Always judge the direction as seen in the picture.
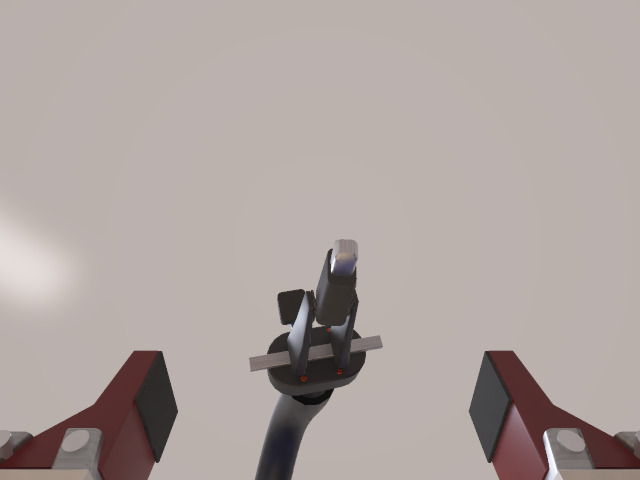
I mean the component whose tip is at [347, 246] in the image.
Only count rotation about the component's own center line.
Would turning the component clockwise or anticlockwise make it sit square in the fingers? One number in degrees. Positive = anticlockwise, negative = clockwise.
12

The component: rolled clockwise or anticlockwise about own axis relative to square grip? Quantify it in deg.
clockwise, 12 deg
